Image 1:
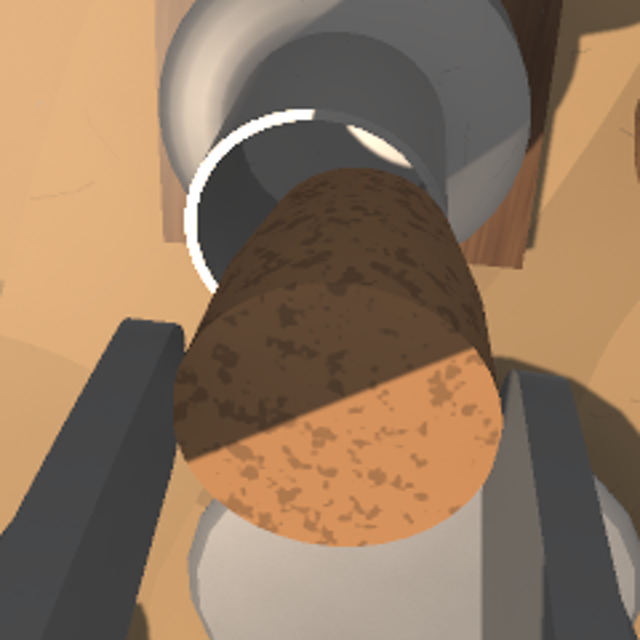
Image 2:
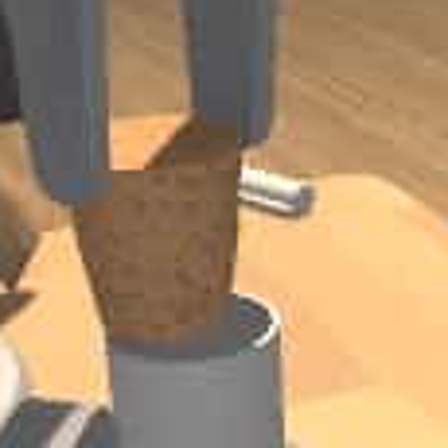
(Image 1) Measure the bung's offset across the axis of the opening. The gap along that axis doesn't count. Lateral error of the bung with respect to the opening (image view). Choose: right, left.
Right
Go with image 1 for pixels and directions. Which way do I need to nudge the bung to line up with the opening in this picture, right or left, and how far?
Left, 6 mm
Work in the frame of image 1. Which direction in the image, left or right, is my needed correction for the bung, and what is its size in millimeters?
Left, 6 mm
